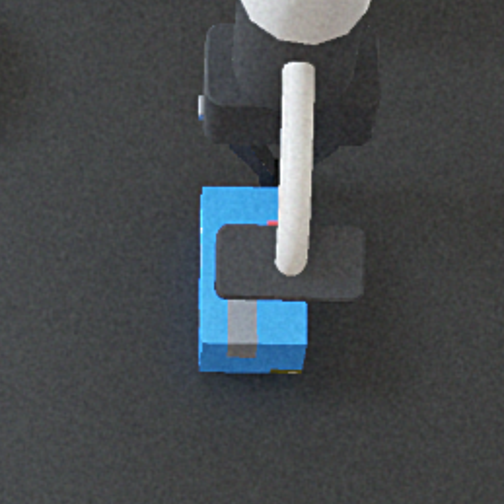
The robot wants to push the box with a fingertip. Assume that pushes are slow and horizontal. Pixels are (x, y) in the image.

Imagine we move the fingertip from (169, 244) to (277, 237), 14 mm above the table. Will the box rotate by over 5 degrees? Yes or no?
Yes
